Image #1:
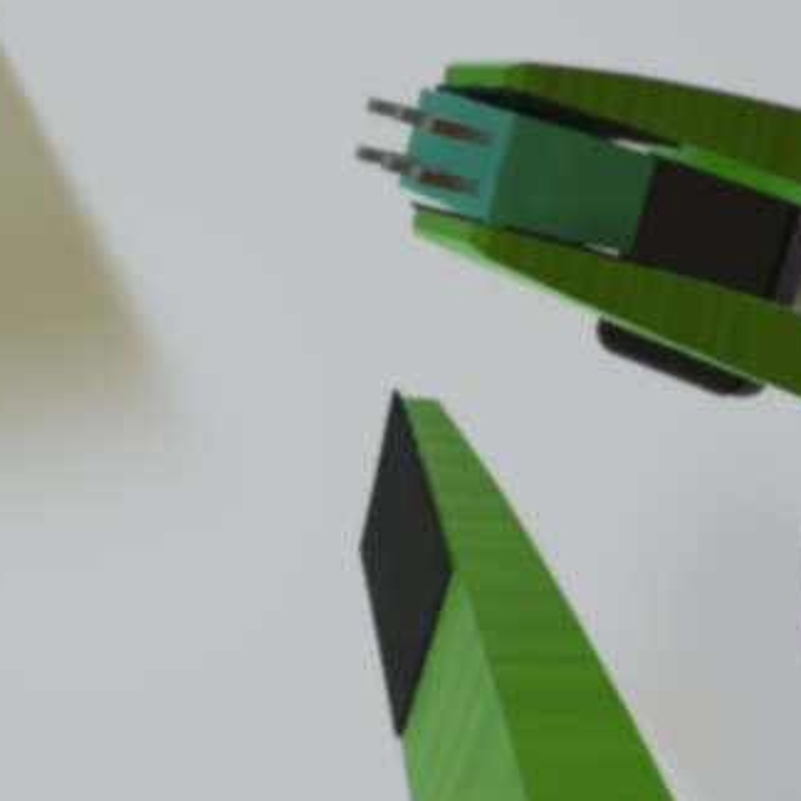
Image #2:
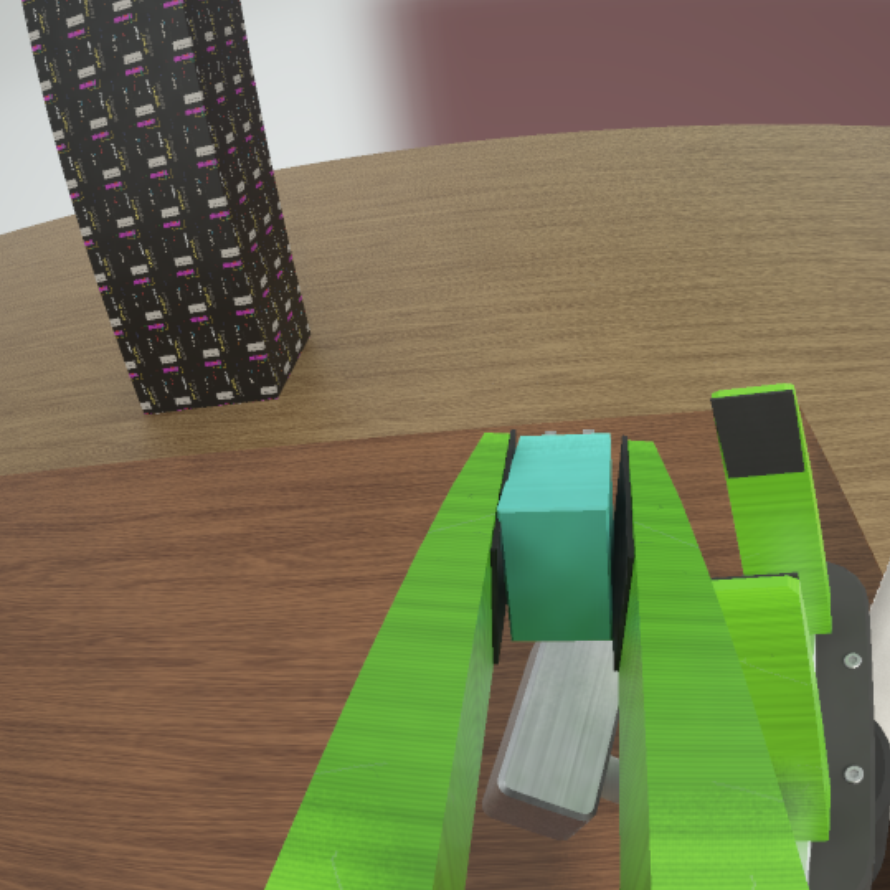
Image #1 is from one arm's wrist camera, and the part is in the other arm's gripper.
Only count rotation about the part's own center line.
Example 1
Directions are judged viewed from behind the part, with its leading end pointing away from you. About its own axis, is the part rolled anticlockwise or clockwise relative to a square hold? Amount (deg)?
anticlockwise, 6°
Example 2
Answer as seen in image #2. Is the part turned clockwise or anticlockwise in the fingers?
anticlockwise
